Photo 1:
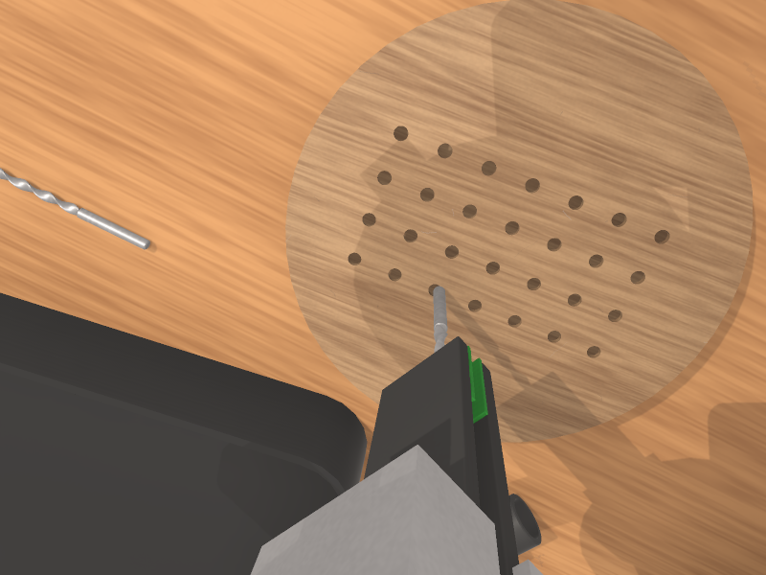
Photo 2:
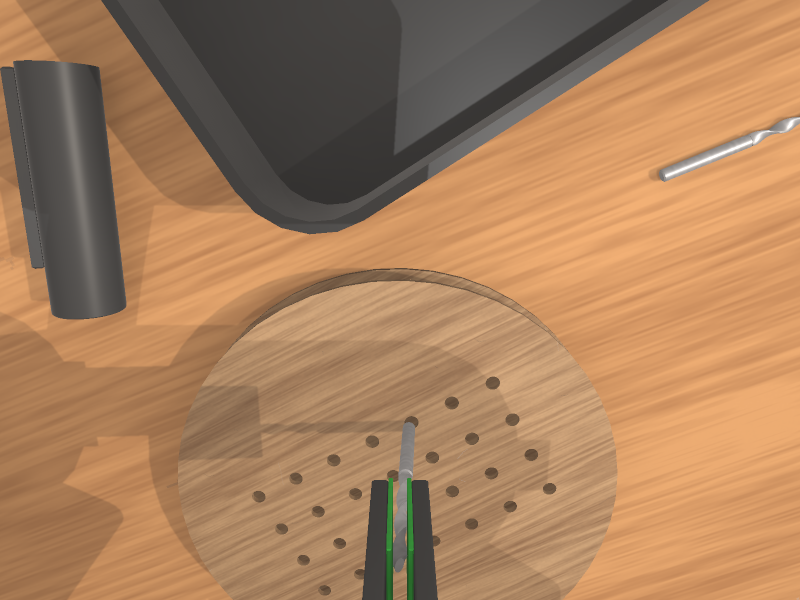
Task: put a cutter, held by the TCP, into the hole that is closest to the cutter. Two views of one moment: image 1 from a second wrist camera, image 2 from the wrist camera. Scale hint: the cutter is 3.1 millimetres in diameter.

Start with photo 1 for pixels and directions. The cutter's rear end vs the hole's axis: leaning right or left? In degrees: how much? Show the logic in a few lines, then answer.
Leading end at (439, 291)
20 mm back along its center line: (440, 325)
If it were straight, that would be at (438, 322)
The difference has a component of 2.5 px right
At about 4.34 px/mm, that's 2.5 / 4.34 = 0.6 mm
Its rear end leans asin(0.6 / 20) = 2° that way, so its leading end points left
=> Right, 2°

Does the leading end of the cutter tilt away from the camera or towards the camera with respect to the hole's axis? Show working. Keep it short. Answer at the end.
If it were straight, the cutter would be seen about 21° from end-on
It's seen about 23° from end-on
Its rear end leans 23 - 21 = 2° away from the camera, so its leading end points towards the camera
=> Towards

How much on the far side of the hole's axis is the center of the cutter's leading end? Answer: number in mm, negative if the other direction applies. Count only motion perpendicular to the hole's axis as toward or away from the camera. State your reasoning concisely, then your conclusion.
Photo 1: leading end at (439, 291), hole at (435, 290)
Photo 2: leading end at (409, 427), hole at (411, 422)
Let g be the gap along the axis, d the offset away from photo 1's camera, and s the offset to the right in photo 1
s ≈ 1.1 mm
In photo 1 it looks 0.1 mm out along the axis: 0.36 g + 0.93 d - 0.01 s = 0.1
In photo 2 it looks 1.1 mm out along the axis: 0.47 g - 0.61 d + 0.63 s = 1.1
Solving: g = 0.7 mm, d = -0.1 mm
=> -0.1

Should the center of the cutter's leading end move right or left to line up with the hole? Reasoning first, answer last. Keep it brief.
Leading end at (439, 291), hole at (435, 290)
Gap along the axis ≈ 0.7 mm
Pushed straight in, it lands at (439, 290)
Its miss has a component of 4.2 px right
Scale that way ≈ 3.76 px/mm
Offset = 4.2 / 3.76 = 1.1 mm
=> Left
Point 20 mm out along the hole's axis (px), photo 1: (433, 321)
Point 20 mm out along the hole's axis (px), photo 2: (413, 465)
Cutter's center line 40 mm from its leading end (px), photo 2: (401, 530)
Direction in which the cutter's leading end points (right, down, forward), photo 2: [0.05, -0.27, 0.96]
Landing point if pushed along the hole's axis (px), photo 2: (408, 425)
